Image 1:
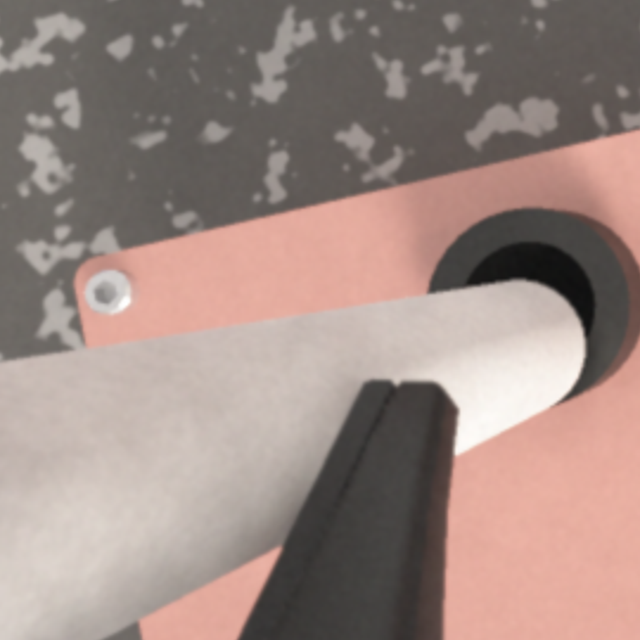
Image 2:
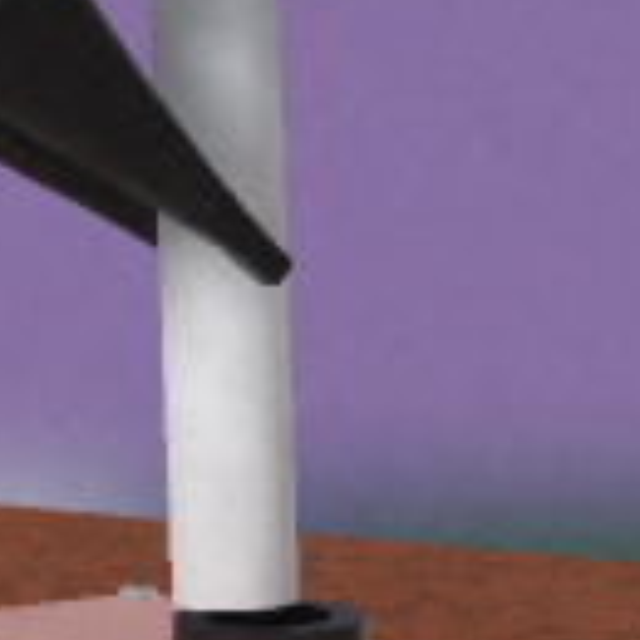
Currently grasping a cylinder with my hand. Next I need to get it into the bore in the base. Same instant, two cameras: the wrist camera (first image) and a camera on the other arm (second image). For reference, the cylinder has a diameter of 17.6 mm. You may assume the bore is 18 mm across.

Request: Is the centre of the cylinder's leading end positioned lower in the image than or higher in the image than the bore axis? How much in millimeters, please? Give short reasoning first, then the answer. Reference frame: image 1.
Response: Tip at (516, 348), bore at (527, 308)
Gap along the axis ≈ 2.6 mm
Pushed straight in, it lands at (525, 345)
Its miss has a component of 36.2 px toward the bottom of the picture
Scale that way ≈ 7.46 px/mm
Offset = 36.2 / 7.46 = 4.9 mm
Answer: Lower, 4.9 mm
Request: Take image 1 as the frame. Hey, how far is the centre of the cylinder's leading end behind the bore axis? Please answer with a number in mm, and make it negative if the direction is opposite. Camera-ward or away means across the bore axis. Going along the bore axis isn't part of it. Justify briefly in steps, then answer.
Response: Image 1: tip at (516, 348), bore at (527, 308)
Image 2: tip at (235, 599), bore at (269, 615)
Let g be the gap along the axis, d the offset away from image 1's camera, and s the offset downward in image 1
s ≈ 4.9 mm
In image 1 it looks 2.0 mm out along the axis: 0.39 g + 0.92 d - 0.04 s = 2.0
In image 2 it looks 2.2 mm out along the axis: 0.98 g + 0.15 d - 0.11 s = 2.2
Solving: g = 2.6 mm, d = 1.3 mm
Answer: 1.3
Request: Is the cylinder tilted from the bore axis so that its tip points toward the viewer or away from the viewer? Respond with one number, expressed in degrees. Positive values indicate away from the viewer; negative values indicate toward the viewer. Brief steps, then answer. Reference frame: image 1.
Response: Tip at (516, 348)
50 mm back along its center line: (215, 447)
If it were straight, that would be at (222, 427)
The difference has a component of 10.4 px away from the viewer
At about 13.97 px/mm, that's 10.4 / 13.97 = 0.7 mm
Its tail end leans asin(0.7 / 50) = 1° that way, so its tip points toward the viewer
Answer: -1
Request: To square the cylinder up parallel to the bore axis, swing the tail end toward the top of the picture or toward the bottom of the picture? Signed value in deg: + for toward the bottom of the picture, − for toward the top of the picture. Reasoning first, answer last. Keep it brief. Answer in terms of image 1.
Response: Tip at (516, 348)
50 mm back along its center line: (215, 447)
If it were straight, that would be at (222, 427)
The difference has a component of 18.1 px toward the bottom of the picture
At about 13.49 px/mm, that's 18.1 / 13.49 = 1.3 mm
Its tail end leans asin(1.3 / 50) = 1° that way, so its tip points toward the top of the picture
Answer: -1
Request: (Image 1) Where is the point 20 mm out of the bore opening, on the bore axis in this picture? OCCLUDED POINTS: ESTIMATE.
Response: (451, 321)
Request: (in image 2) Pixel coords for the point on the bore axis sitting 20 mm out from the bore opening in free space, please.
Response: (268, 474)
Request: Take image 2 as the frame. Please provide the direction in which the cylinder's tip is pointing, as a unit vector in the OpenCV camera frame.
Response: [0.04, 1.00, 0.06]
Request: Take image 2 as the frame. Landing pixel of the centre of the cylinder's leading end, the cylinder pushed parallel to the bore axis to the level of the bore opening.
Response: (235, 617)
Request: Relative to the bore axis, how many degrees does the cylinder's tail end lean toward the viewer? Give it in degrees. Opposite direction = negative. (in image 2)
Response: 0
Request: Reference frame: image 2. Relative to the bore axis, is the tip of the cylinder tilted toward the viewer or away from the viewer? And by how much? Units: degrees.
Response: 0°
